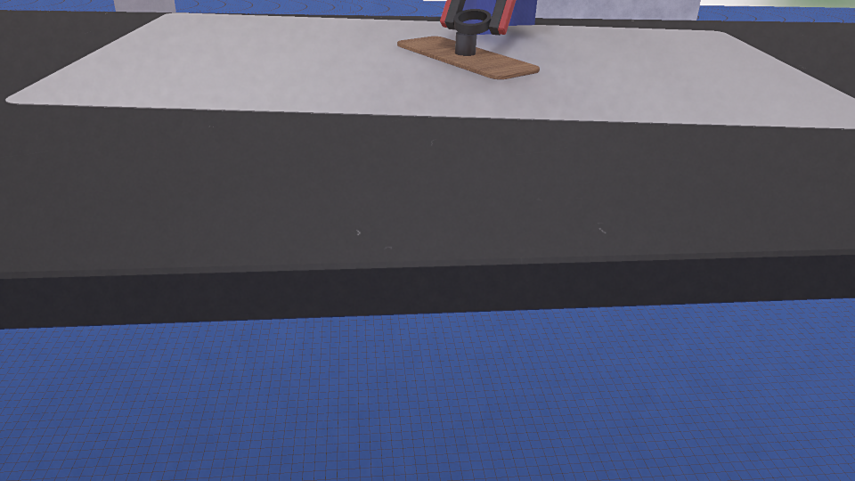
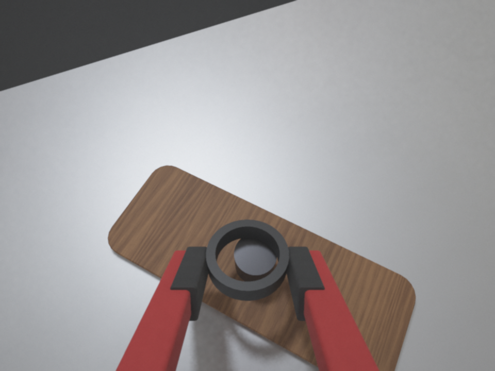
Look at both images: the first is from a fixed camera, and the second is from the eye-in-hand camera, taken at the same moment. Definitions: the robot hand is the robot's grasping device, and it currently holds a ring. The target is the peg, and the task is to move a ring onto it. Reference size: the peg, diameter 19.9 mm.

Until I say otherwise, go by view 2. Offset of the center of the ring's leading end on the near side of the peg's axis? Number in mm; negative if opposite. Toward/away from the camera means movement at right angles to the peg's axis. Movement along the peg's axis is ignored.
6.4
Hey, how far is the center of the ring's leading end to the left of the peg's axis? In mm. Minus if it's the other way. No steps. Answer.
3.5
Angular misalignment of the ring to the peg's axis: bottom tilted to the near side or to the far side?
Near side
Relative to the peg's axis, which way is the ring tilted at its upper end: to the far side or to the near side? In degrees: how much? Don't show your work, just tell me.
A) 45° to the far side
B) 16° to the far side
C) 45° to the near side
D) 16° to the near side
B
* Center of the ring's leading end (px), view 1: [472, 26]
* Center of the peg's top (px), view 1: [466, 33]
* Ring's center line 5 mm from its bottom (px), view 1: [472, 21]
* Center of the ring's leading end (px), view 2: [247, 263]
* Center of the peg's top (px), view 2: [255, 253]
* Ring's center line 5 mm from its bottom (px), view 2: [247, 257]
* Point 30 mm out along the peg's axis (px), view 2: [257, 231]
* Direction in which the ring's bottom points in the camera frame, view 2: [-0.01, 0.69, 0.73]
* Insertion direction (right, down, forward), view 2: [0.00, 0.46, 0.89]
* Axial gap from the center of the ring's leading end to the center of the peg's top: 6.0 mm
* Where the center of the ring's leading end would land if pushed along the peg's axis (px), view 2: [247, 267]
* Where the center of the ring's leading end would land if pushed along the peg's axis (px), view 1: [472, 32]
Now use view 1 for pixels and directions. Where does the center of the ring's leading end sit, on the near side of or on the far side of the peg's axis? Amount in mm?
Far side, 4.6 mm
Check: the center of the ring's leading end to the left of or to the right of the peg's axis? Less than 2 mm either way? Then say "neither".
Right
